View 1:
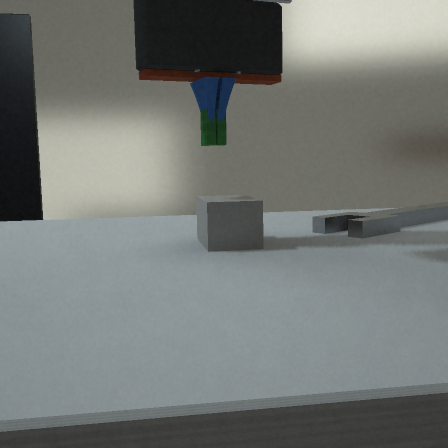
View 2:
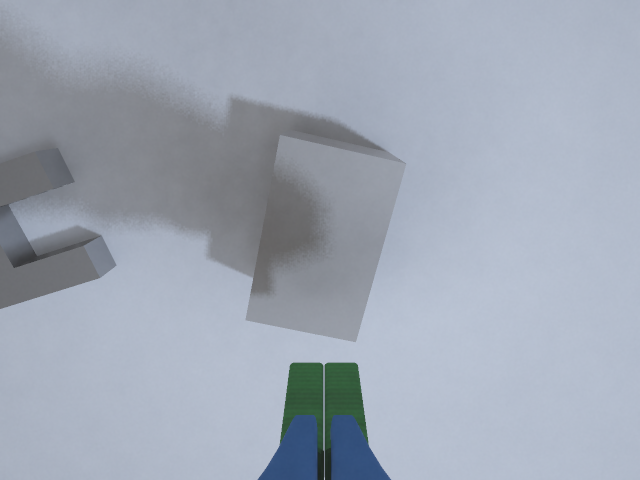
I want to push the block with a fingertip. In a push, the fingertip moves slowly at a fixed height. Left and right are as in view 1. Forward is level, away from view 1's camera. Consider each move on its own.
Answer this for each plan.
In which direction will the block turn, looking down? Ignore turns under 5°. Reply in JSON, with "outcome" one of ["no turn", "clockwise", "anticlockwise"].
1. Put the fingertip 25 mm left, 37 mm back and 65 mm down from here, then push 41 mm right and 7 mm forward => {"outcome": "anticlockwise"}
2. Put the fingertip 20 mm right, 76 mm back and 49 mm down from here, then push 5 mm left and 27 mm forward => {"outcome": "no turn"}
